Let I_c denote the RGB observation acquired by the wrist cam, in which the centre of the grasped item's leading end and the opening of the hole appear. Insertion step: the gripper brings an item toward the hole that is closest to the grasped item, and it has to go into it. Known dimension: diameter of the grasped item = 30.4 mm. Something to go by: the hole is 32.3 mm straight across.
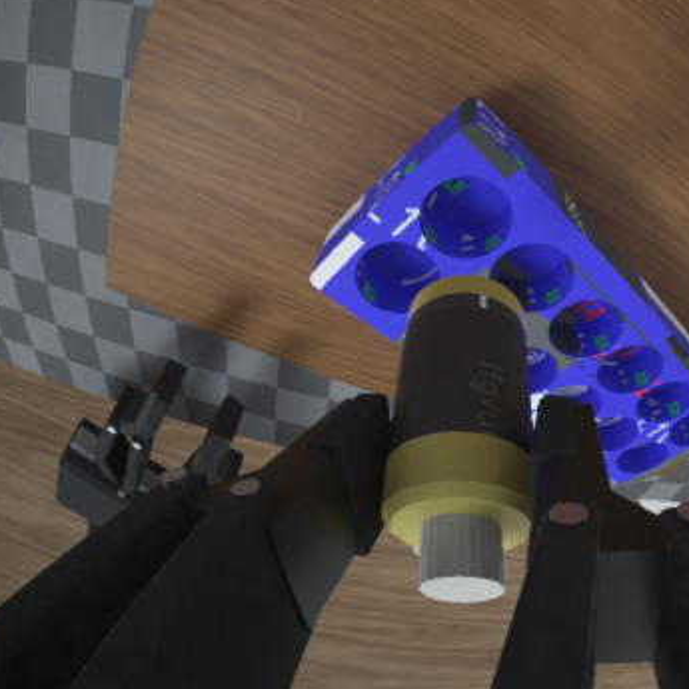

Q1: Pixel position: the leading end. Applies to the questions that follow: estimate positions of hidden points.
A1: [466, 317]
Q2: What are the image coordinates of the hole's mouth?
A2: [466, 219]
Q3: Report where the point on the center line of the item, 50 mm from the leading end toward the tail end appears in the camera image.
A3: [461, 484]
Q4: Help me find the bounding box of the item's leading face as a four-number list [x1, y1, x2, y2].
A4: [417, 276, 516, 352]
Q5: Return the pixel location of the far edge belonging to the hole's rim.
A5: [465, 258]
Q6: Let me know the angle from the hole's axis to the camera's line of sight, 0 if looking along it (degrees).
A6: 29°
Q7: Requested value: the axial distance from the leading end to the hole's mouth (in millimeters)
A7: 49.2 mm
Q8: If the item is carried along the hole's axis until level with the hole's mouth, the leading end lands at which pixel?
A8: [467, 223]
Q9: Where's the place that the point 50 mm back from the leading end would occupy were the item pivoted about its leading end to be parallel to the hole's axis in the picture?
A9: [472, 483]
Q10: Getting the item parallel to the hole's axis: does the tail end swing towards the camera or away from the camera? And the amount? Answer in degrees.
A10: towards, 1°
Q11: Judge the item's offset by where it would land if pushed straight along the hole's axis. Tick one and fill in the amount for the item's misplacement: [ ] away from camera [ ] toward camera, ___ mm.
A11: Away from camera, 1.5 mm
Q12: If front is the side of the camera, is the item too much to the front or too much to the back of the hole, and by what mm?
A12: Too much to the back, 1.5 mm.
